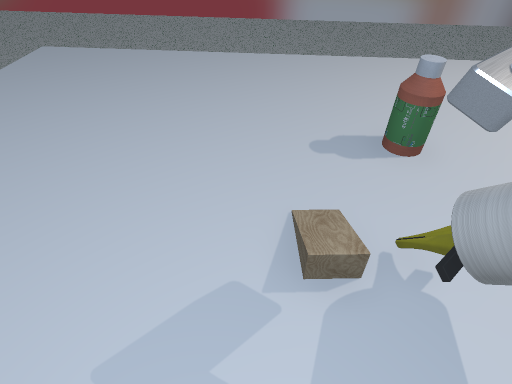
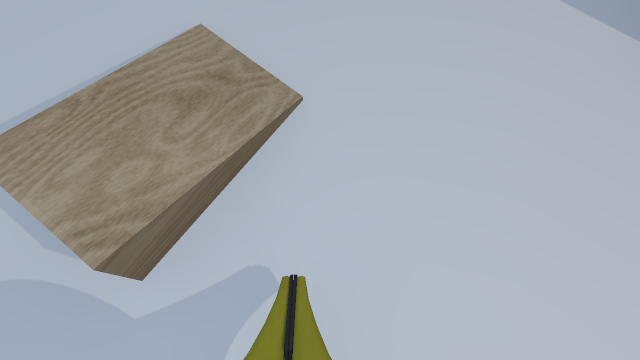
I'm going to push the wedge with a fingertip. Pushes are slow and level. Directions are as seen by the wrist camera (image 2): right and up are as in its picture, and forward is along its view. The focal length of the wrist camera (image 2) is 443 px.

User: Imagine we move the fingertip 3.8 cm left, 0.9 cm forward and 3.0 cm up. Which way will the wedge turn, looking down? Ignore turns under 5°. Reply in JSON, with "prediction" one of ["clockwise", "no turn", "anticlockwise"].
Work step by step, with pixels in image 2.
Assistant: The push goes from [294, 284] to [175, 185].
In image 2, it goes mostly left.
The center of mass is at [139, 155].
The push's line passes through the center of mass.
Pushing left, through the center of mass, slides it with almost no turn.
Answer: {"prediction": "no turn"}
